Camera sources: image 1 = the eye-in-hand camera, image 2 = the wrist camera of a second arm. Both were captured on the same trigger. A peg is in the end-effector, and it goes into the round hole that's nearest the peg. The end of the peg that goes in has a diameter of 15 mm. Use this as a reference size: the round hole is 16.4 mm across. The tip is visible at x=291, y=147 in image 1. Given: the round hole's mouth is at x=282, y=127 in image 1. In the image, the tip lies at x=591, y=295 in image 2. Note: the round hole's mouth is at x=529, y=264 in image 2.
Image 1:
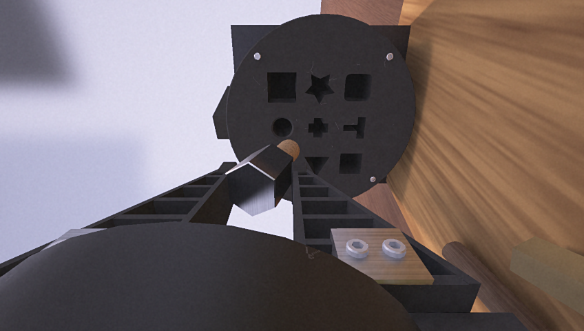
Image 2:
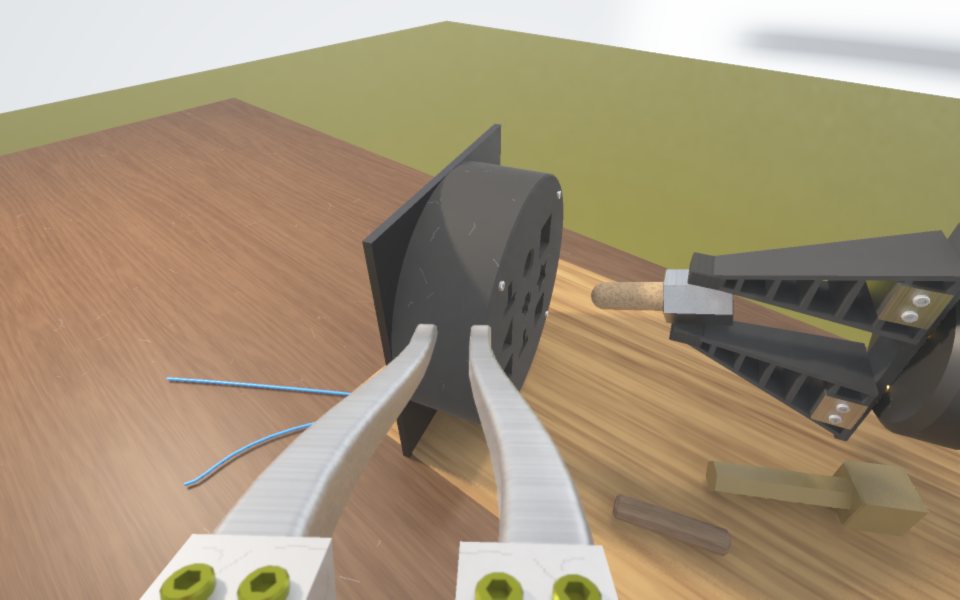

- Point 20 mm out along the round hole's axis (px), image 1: x=281, y=133
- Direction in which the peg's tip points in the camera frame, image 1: [0.27, -0.35, 0.90]
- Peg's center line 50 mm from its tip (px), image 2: x=689, y=296
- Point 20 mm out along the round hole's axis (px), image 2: x=562, y=272
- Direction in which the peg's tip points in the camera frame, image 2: [-0.88, -0.01, 0.47]
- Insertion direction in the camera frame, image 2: [-0.92, -0.23, 0.31]
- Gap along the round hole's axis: 38.6 mm
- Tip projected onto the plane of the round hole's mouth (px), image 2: x=525, y=279
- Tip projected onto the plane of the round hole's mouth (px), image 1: x=291, y=134
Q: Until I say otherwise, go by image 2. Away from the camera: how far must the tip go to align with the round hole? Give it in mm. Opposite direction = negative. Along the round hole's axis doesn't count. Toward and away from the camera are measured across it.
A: -0.2
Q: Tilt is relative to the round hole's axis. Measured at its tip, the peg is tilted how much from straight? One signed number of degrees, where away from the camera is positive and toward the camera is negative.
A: +10°
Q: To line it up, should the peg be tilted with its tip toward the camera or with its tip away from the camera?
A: Tilt it 10° with its tip toward the camera.
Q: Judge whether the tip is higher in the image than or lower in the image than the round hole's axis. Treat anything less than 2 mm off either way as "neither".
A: Lower
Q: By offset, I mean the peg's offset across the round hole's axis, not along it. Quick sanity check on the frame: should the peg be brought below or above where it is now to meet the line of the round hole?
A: Above
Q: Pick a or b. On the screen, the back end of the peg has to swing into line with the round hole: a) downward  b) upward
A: a
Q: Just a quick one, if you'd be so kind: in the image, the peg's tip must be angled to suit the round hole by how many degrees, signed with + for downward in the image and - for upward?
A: -13°
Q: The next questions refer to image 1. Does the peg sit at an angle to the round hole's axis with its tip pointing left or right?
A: Right
